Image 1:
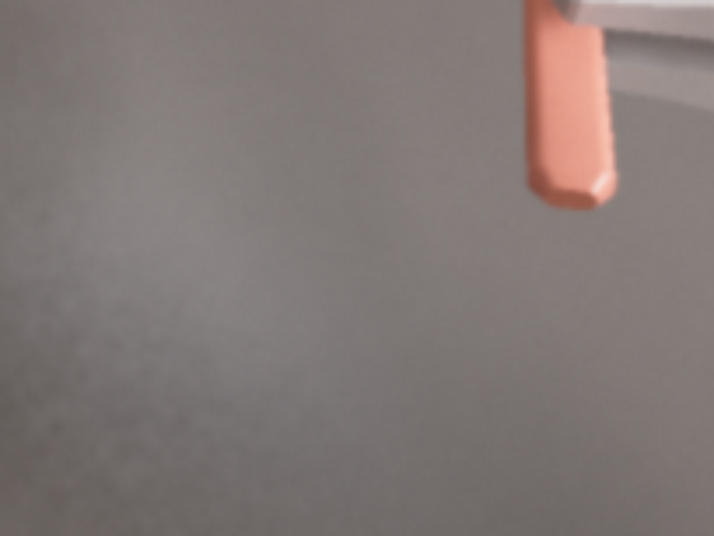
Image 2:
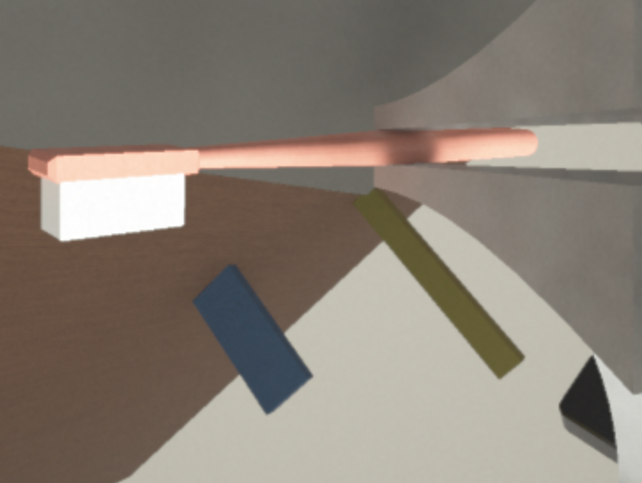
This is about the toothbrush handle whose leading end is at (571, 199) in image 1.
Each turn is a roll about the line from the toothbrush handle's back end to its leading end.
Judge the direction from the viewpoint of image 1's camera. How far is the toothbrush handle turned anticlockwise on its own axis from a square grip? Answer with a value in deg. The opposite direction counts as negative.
+6
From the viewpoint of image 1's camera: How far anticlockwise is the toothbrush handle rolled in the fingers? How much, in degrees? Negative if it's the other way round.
+6
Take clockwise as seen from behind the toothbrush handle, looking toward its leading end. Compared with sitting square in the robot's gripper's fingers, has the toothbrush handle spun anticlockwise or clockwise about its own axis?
Clockwise
